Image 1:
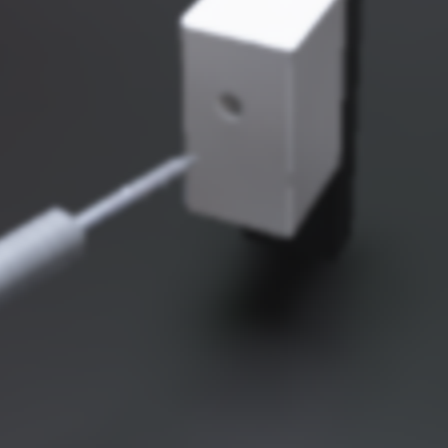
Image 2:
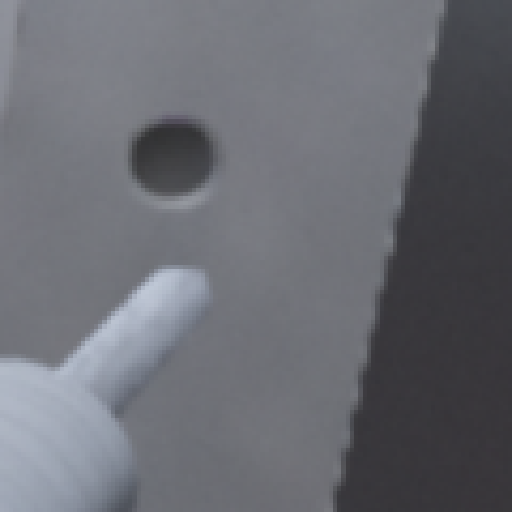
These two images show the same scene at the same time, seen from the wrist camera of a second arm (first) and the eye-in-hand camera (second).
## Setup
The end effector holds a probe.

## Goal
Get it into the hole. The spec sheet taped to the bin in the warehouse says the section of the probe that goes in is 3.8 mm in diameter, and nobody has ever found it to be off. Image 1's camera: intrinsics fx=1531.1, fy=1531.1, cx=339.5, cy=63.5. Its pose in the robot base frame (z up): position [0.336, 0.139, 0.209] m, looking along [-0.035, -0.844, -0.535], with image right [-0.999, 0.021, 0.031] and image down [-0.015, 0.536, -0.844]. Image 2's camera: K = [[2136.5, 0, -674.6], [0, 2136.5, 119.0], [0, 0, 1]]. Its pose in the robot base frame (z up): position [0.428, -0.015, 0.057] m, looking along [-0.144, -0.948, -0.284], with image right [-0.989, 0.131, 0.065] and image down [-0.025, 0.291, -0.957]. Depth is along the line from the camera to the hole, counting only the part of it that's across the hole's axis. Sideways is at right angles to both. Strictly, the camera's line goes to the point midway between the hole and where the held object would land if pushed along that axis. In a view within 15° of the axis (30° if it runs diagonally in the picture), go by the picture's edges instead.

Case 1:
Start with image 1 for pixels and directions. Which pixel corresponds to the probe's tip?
(196,156)
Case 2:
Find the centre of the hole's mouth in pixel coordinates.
(230,106)
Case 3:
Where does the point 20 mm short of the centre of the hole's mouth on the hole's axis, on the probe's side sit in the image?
(191,155)
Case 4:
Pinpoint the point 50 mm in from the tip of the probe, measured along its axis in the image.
(12,266)
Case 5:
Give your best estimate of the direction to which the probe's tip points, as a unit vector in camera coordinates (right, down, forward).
[0.65, -0.39, 0.65]
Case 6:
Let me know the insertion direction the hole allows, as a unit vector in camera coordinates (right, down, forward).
[0.36, -0.49, 0.80]
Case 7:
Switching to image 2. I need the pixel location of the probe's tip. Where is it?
(200,274)
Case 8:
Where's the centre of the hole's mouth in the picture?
(173,162)
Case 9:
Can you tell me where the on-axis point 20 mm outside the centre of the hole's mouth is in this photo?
(213,255)
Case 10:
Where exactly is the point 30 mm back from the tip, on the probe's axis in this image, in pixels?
(59,426)
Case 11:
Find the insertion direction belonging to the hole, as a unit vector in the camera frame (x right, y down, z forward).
[0.25, -0.26, 0.93]
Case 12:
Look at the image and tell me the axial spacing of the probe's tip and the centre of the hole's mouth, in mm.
17 mm
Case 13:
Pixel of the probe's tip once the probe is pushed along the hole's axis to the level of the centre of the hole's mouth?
(166,191)
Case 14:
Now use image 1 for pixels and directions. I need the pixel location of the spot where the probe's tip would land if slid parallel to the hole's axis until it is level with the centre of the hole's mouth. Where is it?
(230,114)
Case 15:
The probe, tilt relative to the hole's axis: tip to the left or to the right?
right
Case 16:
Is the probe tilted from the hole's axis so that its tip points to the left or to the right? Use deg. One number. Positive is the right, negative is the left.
+17
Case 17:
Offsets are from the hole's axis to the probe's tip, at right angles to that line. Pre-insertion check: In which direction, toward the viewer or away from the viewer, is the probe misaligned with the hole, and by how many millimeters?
Away from the viewer, 2 mm
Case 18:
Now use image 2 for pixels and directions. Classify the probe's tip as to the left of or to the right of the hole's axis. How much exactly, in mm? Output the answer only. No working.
left, 1 mm
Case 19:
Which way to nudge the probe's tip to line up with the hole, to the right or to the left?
right
